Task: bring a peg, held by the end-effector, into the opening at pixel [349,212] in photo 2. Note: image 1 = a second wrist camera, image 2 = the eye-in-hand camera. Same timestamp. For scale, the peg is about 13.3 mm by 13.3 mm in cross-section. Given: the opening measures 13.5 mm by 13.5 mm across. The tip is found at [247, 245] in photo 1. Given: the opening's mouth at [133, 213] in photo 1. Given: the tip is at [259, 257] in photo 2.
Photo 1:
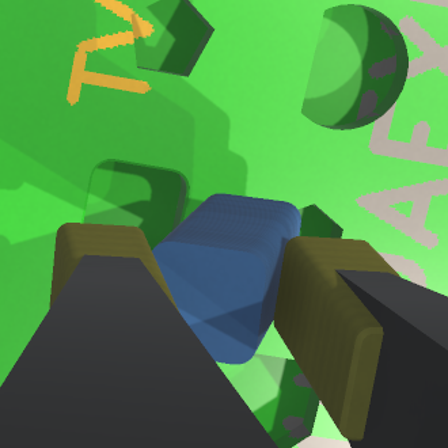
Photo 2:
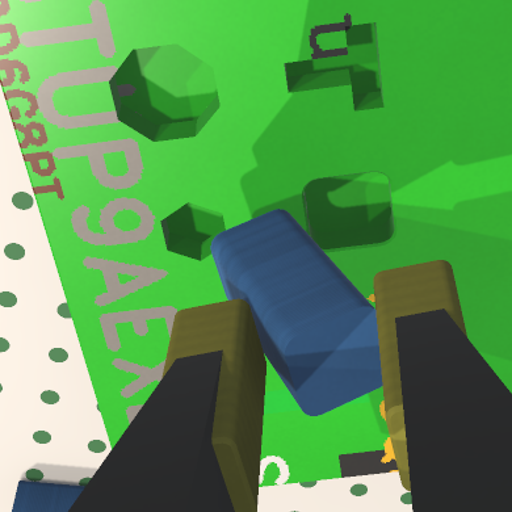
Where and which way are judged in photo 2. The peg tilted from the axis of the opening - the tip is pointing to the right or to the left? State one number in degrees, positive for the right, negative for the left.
-20
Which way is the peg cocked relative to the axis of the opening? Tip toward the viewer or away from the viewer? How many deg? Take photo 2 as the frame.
Away, 6 degrees
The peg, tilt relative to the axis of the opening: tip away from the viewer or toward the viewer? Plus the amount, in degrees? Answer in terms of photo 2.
Away, 6 degrees
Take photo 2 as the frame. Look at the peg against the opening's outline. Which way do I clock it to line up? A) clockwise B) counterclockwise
A
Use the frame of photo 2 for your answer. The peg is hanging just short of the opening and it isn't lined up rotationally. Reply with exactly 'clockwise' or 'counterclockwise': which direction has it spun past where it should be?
counterclockwise
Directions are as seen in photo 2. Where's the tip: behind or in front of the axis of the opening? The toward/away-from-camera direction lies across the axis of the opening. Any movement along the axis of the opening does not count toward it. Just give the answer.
Behind
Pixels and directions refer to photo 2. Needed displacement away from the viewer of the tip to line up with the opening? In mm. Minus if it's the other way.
-0.7
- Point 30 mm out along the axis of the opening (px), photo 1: [164, 258]
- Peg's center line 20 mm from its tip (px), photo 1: [220, 280]
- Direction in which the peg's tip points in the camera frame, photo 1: [0.34, -0.27, 0.90]
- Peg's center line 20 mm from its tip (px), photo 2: [308, 321]
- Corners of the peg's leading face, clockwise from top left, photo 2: [206, 238], [287, 203], [308, 275], [230, 309]
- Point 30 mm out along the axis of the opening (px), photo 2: [366, 335]
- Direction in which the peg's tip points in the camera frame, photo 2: [-0.35, -0.40, 0.85]
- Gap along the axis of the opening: 9.3 mm
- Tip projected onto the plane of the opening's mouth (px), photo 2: [258, 223]
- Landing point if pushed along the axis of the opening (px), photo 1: [233, 232]
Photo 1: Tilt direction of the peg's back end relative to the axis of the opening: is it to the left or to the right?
Left
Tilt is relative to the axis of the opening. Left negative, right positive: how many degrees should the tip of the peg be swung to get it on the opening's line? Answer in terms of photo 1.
-21°
